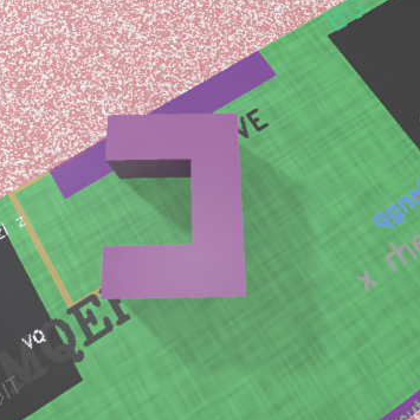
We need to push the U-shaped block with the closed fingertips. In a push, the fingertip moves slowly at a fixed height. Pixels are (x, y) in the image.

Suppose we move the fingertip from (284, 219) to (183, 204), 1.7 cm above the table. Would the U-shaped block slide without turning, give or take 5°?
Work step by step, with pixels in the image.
In the image, it goes mostly left.
The center of mass is at (184, 207).
The push's line passes through the center of mass.
Pushing left, through the center of mass, slides it with almost no turn.
Answer: Yes.
